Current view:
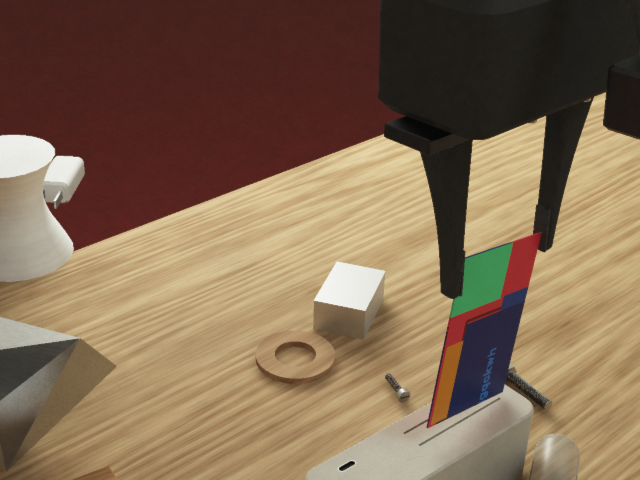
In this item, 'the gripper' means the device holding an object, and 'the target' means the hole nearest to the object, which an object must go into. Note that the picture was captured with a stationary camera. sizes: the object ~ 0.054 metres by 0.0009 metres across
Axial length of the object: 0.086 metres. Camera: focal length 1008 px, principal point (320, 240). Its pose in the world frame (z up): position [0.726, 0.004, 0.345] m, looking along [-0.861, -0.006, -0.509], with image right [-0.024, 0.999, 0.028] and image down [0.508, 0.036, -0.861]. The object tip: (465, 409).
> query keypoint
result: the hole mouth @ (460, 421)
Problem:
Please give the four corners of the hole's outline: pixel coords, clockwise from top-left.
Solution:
(419, 443), (497, 398), (499, 399), (421, 445)
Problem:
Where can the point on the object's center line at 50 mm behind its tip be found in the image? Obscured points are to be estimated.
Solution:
(486, 317)
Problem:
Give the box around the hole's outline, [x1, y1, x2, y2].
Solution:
[419, 398, 499, 445]
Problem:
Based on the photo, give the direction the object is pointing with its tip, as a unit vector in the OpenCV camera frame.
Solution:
[-0.12, 0.89, 0.43]
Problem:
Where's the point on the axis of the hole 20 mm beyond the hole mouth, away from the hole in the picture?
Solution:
(465, 387)
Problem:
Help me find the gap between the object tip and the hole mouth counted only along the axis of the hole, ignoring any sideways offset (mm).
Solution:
5.0 mm
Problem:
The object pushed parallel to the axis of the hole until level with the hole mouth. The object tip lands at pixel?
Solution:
(464, 417)
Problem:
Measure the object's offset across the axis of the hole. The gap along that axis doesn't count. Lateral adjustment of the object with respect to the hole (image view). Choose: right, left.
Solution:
Left
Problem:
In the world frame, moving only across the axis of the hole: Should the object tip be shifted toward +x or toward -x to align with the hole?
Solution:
+x
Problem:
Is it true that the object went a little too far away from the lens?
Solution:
Yes
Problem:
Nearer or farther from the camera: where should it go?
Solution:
nearer
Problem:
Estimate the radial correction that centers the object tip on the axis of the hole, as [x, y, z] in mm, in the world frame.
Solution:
[2.4, -2.1, 0.0]
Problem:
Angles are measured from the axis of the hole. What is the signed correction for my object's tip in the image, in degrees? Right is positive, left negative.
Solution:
4°
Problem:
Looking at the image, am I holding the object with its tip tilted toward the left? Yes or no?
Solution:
Yes
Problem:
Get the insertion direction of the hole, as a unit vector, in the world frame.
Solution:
[0.00, 0.00, -1.00]
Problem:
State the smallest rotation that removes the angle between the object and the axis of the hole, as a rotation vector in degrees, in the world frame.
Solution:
[5, 5, 0]
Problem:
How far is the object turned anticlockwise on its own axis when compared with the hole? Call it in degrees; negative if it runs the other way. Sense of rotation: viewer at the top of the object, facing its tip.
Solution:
2
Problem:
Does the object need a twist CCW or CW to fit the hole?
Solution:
It needs a 2° twist CW.
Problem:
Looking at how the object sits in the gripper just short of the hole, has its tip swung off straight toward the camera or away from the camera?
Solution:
Its tip has swung 6° toward the camera.
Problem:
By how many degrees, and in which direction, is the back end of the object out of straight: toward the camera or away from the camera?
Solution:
6°, away from the camera
